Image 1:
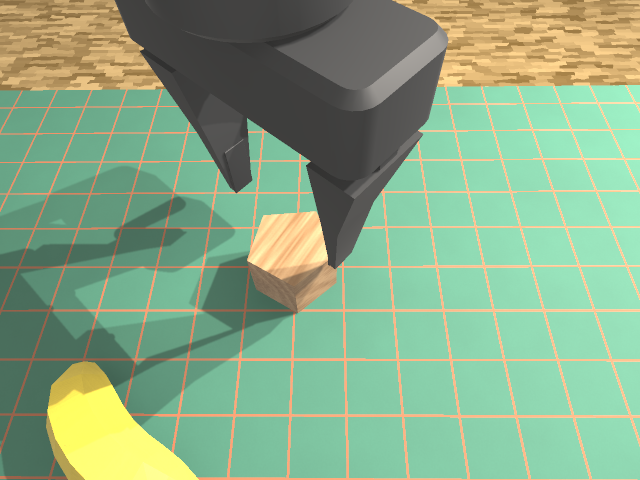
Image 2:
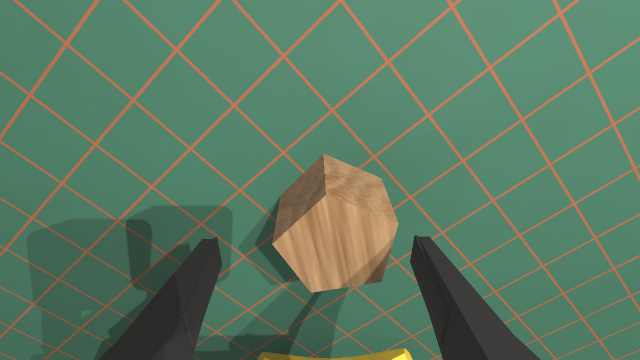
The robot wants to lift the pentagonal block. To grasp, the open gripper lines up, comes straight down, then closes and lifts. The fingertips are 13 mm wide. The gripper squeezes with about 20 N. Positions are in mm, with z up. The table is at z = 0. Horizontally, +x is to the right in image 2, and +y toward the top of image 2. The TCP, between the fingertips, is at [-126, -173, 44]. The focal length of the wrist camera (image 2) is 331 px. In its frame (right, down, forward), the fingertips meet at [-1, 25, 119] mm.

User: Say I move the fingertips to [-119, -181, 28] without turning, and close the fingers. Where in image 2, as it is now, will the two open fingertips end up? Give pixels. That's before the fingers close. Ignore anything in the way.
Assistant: [248, 239] and [416, 237]

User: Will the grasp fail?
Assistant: No
